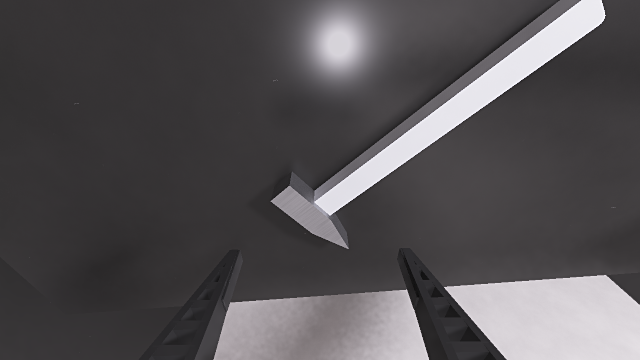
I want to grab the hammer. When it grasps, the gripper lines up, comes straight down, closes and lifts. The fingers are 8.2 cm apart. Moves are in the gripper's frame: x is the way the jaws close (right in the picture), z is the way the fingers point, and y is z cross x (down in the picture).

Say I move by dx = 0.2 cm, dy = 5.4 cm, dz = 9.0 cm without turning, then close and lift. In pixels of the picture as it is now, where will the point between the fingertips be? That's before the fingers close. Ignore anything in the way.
(321, 219)

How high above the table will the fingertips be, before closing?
1.5 cm

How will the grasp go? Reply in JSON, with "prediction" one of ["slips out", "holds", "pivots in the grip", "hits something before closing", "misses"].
{"prediction": "holds"}
